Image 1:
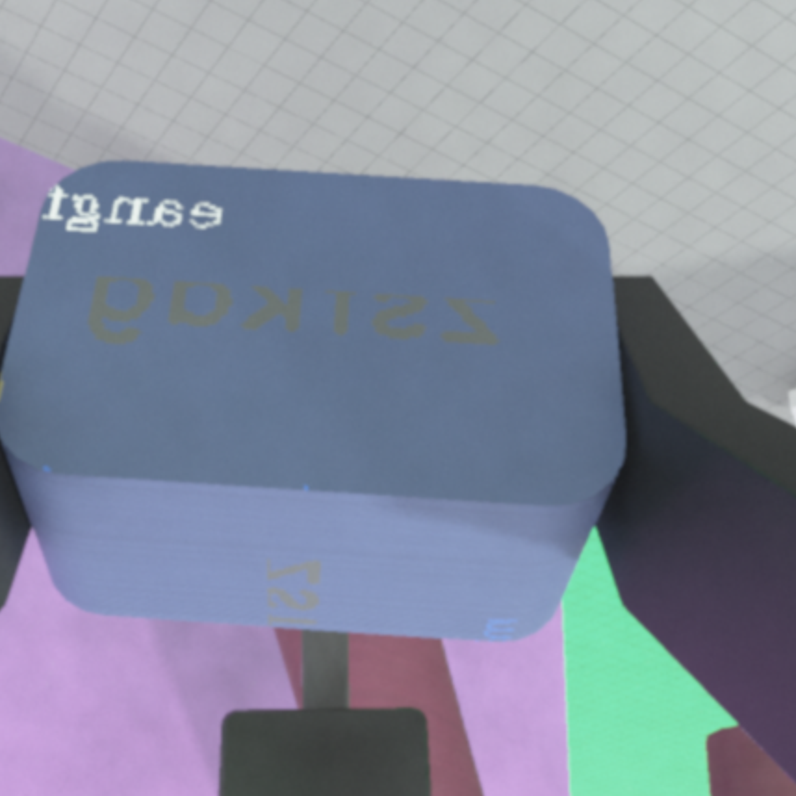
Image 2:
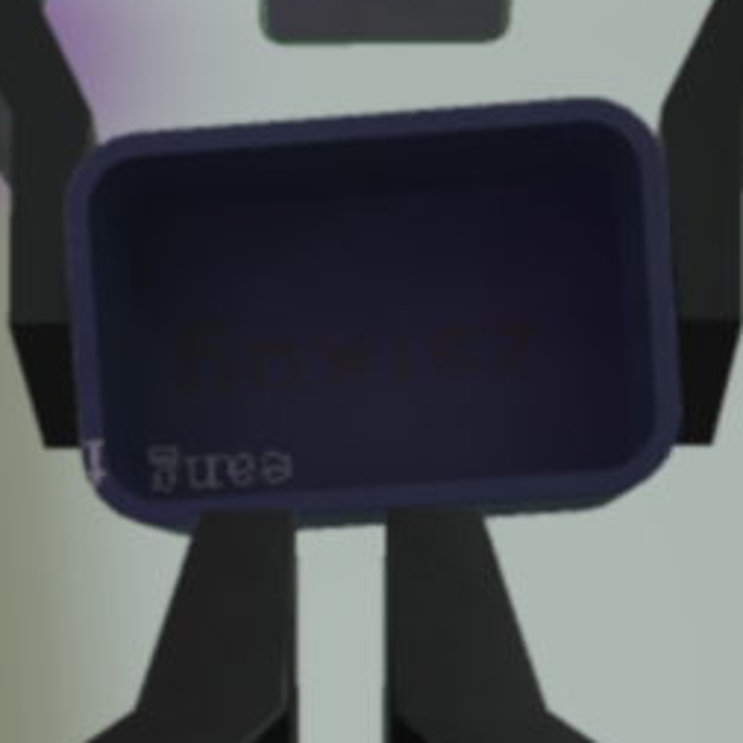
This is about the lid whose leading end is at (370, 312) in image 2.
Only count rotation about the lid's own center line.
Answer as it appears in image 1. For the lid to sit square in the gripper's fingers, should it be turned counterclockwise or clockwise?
Counterclockwise

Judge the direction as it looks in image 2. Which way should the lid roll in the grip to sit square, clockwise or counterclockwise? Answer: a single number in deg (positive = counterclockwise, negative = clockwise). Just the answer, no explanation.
-3.7

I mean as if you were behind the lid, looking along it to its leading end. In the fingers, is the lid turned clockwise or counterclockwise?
Clockwise
